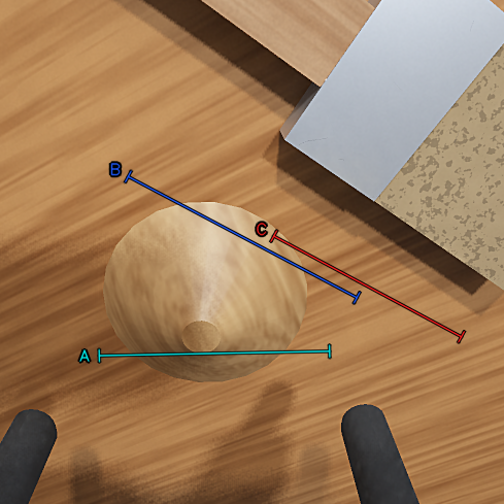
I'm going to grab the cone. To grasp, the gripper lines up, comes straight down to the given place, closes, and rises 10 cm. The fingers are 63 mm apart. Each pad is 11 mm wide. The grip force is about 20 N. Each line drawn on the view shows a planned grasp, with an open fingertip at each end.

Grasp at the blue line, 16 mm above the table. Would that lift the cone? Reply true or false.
false
